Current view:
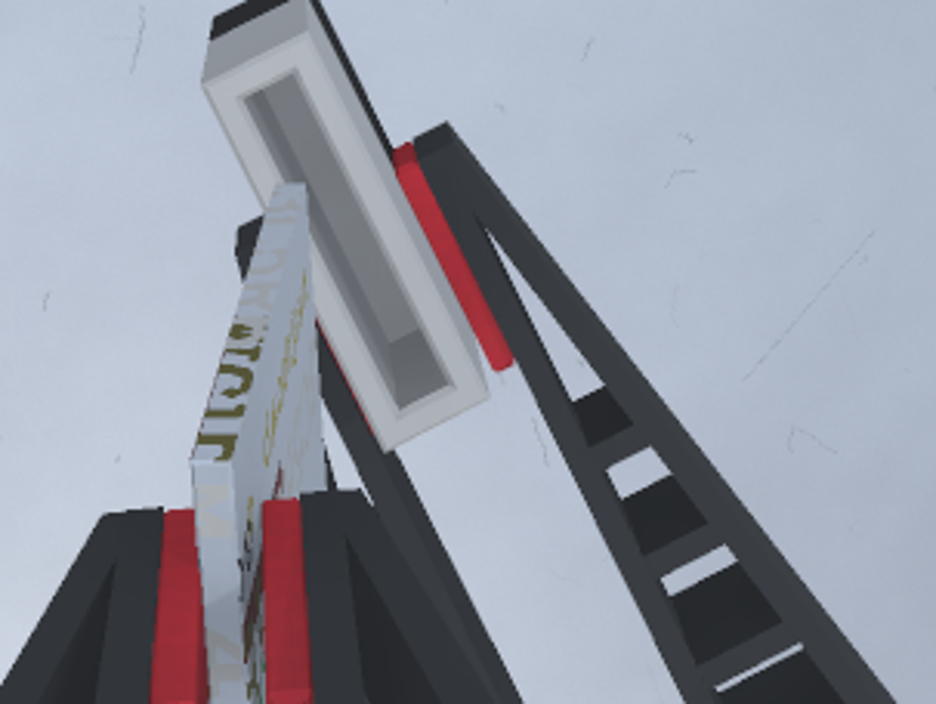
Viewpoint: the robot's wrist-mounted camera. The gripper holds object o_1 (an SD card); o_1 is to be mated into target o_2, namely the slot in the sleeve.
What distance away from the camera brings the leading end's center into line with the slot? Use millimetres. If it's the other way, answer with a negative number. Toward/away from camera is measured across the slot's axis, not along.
-3

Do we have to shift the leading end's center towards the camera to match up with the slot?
Yes

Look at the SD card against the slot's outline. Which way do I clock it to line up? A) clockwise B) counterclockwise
B
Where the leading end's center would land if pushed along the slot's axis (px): (301, 289)

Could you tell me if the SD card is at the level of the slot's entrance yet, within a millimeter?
No
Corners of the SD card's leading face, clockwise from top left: (275, 182), (306, 181), (329, 514), (298, 514)
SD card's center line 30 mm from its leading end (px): (233, 656)
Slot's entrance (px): (346, 244)
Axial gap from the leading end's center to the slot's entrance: 11 mm

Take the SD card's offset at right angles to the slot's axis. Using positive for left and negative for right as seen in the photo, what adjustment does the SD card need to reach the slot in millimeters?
-3 mm

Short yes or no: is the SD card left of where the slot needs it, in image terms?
Yes
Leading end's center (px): (302, 350)

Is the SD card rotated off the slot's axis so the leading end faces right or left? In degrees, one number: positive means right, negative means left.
8

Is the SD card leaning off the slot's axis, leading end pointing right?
Yes

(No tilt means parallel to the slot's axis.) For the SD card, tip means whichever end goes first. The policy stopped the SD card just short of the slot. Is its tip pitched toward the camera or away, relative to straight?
Its tip is pitched toward the camera.

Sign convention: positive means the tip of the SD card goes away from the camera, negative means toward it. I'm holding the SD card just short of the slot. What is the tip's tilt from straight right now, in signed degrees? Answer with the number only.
-7
